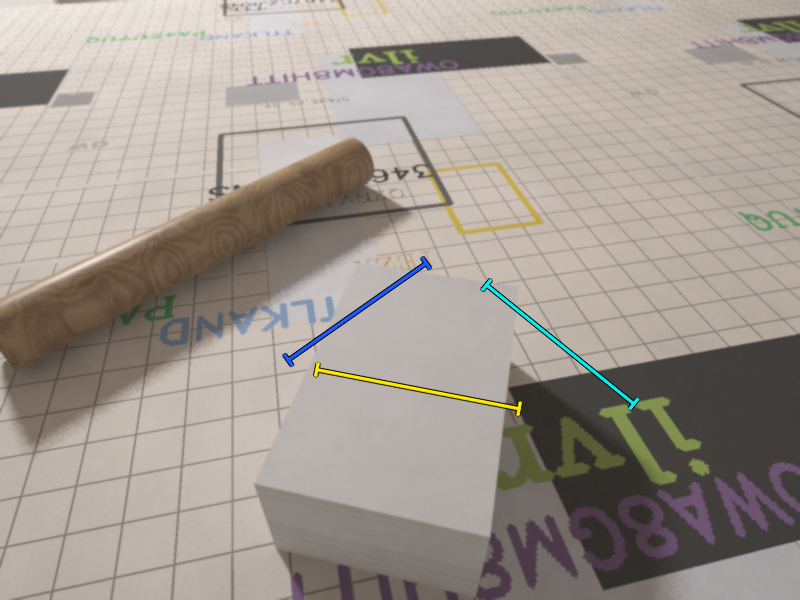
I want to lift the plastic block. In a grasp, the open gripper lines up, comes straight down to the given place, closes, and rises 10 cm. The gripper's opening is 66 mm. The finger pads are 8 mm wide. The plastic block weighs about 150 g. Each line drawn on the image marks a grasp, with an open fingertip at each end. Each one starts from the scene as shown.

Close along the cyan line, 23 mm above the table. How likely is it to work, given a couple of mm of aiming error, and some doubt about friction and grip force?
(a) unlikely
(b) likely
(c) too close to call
a

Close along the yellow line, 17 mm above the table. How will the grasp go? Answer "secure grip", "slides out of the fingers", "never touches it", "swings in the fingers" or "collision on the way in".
secure grip

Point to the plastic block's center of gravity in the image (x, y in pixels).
[408, 406]
